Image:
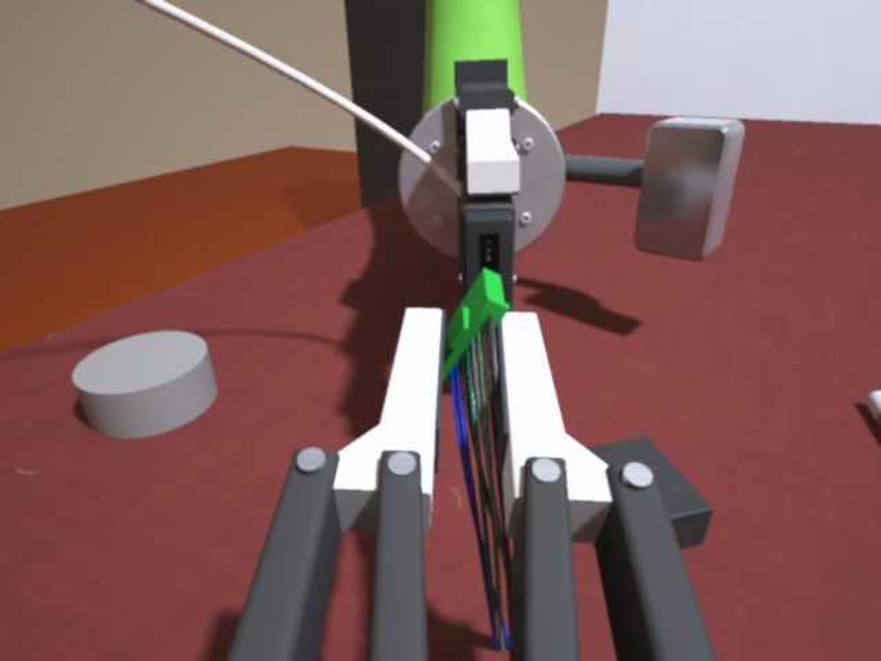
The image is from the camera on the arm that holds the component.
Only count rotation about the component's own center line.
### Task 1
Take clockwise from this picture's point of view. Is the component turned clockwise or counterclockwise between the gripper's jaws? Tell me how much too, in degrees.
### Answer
26° clockwise
